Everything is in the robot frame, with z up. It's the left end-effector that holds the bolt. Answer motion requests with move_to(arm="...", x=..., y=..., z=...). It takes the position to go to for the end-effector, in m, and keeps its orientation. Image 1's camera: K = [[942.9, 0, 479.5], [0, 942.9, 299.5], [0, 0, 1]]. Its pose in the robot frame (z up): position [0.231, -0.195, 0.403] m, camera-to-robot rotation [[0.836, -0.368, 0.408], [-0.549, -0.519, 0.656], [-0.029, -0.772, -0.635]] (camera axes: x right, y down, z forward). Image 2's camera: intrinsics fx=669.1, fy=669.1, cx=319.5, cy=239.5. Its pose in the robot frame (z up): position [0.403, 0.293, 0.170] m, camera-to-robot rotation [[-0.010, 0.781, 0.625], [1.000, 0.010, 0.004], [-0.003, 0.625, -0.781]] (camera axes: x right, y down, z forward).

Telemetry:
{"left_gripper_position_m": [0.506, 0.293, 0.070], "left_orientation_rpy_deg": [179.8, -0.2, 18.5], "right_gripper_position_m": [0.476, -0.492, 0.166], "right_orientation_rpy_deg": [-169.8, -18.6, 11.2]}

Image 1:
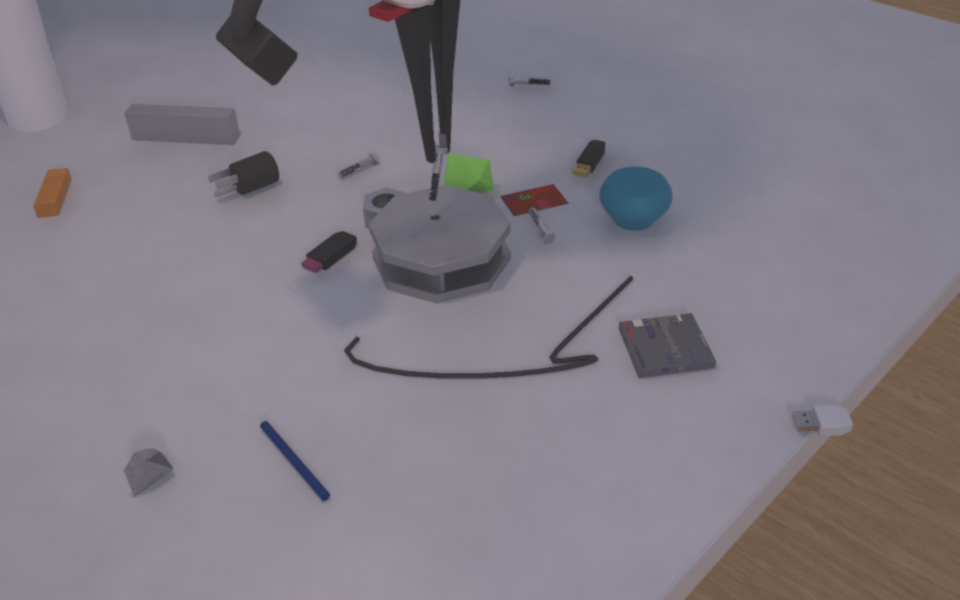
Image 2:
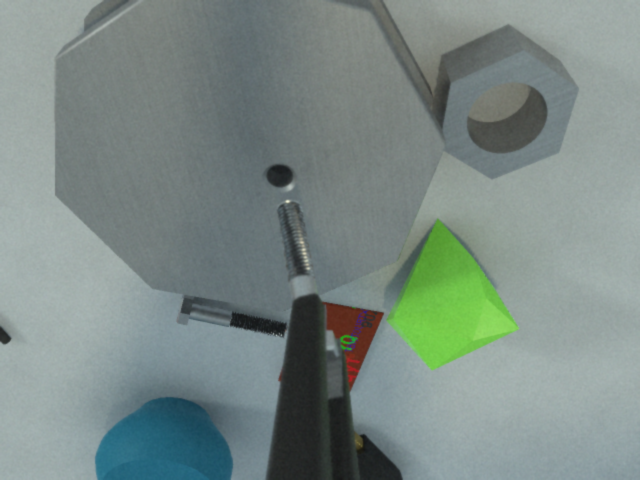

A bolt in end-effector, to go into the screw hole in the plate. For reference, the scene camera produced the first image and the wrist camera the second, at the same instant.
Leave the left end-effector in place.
move_to(arm="left", x=0.506, y=0.293, z=0.070)
